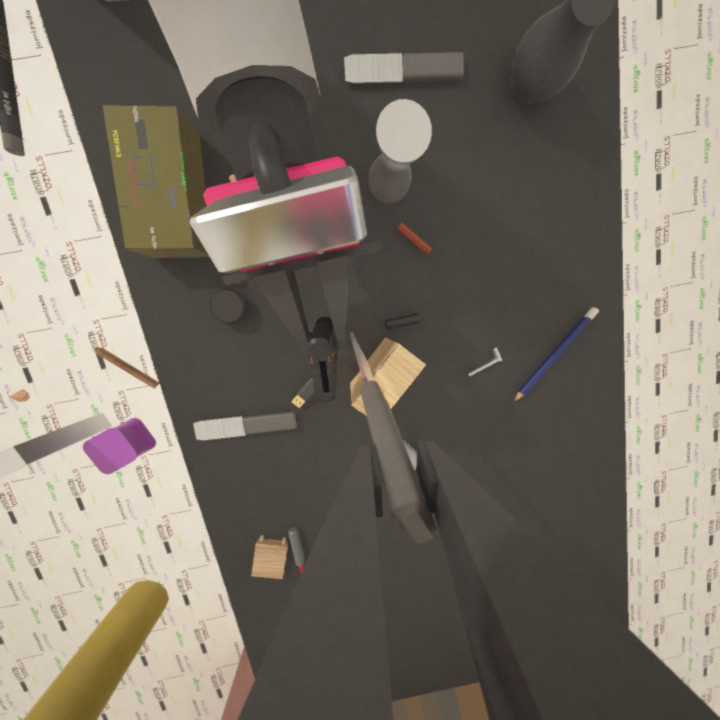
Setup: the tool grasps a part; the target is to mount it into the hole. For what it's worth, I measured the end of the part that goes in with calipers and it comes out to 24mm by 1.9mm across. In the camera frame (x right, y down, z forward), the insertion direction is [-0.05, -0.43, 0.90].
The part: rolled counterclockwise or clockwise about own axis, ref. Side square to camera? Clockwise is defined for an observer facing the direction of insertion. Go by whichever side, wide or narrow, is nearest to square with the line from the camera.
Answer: Counterclockwise
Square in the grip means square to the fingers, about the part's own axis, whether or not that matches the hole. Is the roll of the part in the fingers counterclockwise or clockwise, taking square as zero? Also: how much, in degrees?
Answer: Counterclockwise, 21 deg
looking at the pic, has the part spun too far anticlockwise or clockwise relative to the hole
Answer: anticlockwise
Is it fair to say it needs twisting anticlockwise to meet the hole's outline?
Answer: No
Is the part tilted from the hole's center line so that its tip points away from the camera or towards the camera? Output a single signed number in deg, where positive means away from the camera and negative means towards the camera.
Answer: -4
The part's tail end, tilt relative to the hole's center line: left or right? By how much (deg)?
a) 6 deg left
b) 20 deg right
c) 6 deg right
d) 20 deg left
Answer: c
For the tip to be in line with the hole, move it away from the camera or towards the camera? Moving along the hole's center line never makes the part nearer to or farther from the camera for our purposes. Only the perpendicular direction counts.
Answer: Away
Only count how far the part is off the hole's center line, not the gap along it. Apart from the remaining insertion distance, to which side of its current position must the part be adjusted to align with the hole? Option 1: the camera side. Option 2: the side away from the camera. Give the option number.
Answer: 2
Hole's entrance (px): (324,378)
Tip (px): (357,344)
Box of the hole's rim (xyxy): [319, 361, 329, 393]
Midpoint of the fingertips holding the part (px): (396,456)
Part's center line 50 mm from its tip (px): (371,386)
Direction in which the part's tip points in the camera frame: [-0.15, -0.49, 0.86]
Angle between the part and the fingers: 9 deg
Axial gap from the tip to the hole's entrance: 0.003 m
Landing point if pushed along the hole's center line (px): (357,342)
